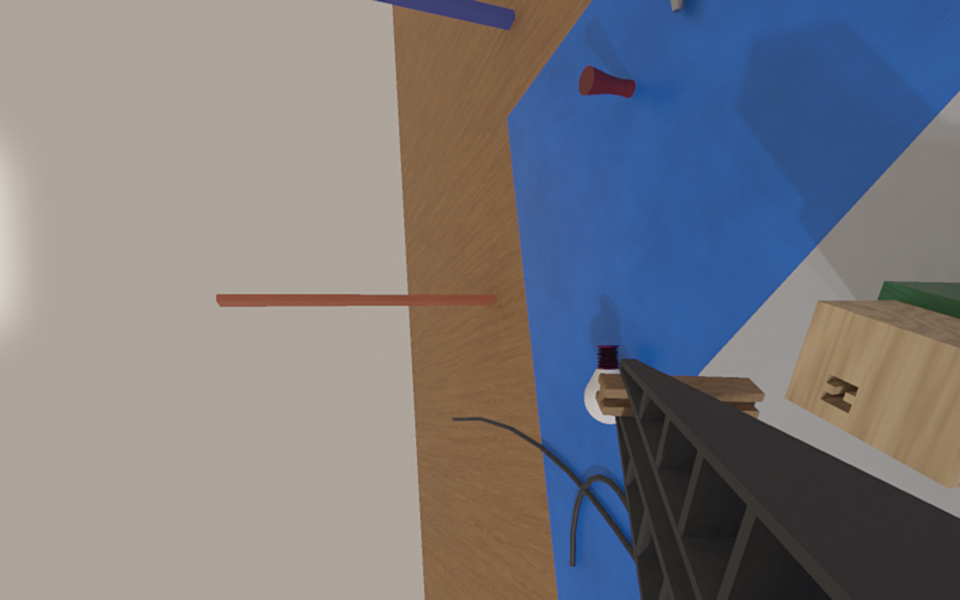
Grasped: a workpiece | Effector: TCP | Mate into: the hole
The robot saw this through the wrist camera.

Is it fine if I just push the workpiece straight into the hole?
No. Swing the workpiece's back end 7.3° toward the bottom of the picture and 18.1° nearer to the camera, pivoting on its tip. Twist it 3.7° anticlockwise, as seen from its back end. Shift the workpiece 1.1 mm toward the bottom of the picture and 1.6 mm nearer to the camera. Then push it straight in.

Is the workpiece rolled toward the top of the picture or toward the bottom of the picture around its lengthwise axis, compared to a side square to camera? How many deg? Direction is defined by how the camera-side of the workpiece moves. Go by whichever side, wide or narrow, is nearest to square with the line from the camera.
Down, 32.5°

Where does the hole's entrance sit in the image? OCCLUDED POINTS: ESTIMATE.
[838, 393]

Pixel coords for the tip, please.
[754, 398]

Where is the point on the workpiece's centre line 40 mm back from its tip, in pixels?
[608, 394]

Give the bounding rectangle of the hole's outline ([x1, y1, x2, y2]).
[821, 374, 857, 413]

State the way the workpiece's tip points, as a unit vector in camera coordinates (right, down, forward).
[1.00, 0.04, 0.04]

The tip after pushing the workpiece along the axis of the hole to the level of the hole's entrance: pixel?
[832, 390]

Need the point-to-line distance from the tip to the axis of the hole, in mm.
1.9 mm
